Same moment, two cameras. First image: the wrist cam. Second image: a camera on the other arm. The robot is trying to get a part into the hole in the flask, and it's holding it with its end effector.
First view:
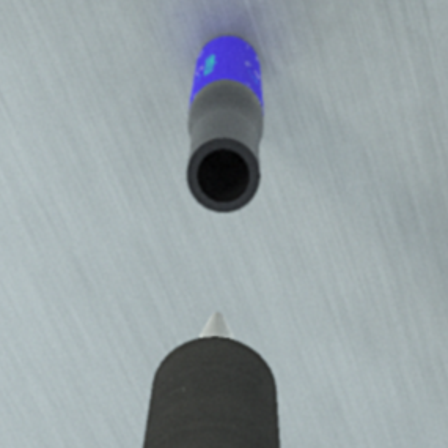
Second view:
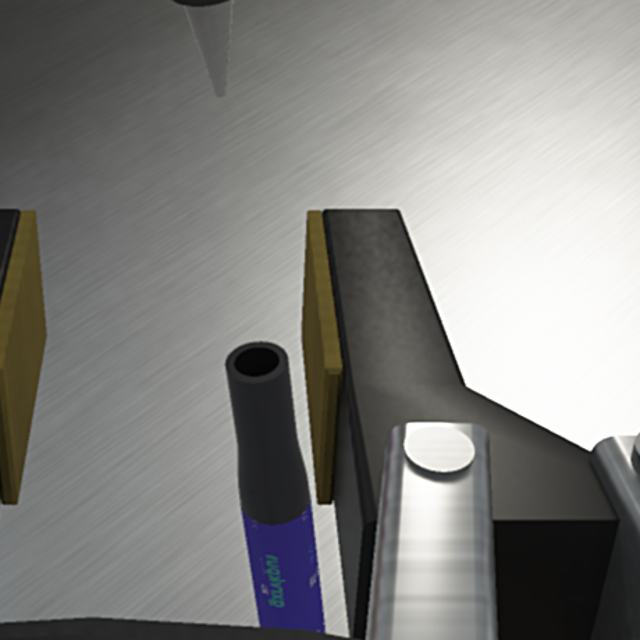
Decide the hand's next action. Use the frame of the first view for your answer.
It's lined up and straight, so push it straight in.
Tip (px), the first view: (217, 319)
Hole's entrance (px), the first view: (223, 176)
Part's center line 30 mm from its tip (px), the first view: (213, 407)
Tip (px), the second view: (220, 94)
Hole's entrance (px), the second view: (256, 361)
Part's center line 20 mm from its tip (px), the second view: (209, 12)
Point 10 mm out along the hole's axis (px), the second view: (252, 331)
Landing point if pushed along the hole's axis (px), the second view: (257, 361)
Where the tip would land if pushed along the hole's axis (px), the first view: (223, 175)
